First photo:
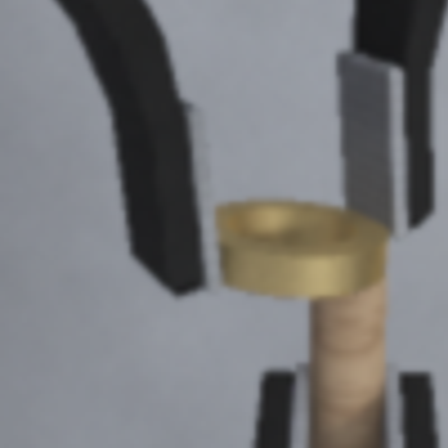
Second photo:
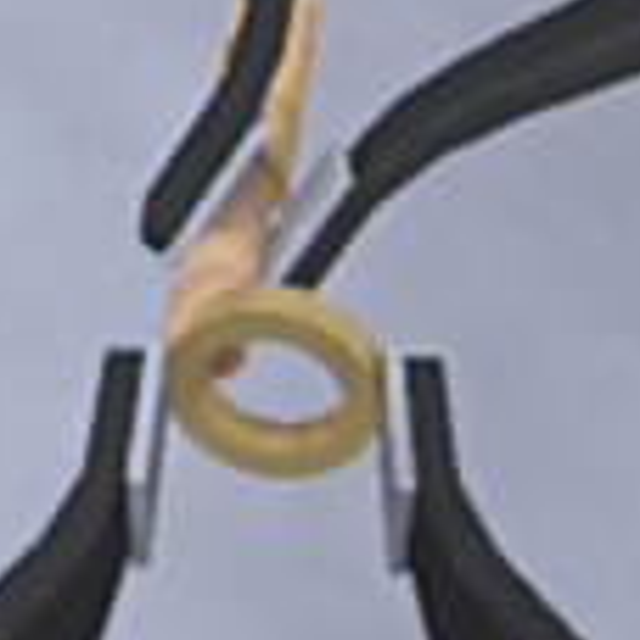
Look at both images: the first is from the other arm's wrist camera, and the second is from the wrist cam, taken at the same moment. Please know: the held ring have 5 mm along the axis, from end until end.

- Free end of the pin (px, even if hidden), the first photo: (347, 260)
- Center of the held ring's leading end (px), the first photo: (289, 265)
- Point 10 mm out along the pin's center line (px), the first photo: (348, 177)
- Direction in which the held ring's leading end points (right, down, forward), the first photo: [-0.09, 0.95, 0.29]
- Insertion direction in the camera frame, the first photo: [-0.01, 0.94, 0.35]
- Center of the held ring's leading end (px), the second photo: (278, 368)
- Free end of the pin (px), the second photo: (201, 357)
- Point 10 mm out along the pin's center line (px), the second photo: (187, 424)
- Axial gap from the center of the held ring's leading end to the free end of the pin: 0.1 cm
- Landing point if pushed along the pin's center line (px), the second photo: (279, 360)
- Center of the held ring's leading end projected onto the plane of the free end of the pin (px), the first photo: (289, 274)
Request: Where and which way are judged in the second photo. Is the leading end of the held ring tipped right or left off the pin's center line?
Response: Right
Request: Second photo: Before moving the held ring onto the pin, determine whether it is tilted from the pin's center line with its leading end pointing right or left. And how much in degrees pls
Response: 5° right
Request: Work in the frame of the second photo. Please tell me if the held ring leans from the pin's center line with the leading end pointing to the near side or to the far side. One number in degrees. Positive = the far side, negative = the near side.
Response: -1
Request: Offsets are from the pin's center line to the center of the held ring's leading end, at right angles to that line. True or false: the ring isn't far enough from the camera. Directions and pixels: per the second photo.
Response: True
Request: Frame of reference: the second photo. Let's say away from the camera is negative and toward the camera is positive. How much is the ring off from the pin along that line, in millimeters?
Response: +1 mm
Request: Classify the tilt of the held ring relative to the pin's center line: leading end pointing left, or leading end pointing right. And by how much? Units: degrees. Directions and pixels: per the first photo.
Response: 4° left
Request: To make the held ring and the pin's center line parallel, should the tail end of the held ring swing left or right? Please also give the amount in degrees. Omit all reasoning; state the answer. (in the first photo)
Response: 4° left
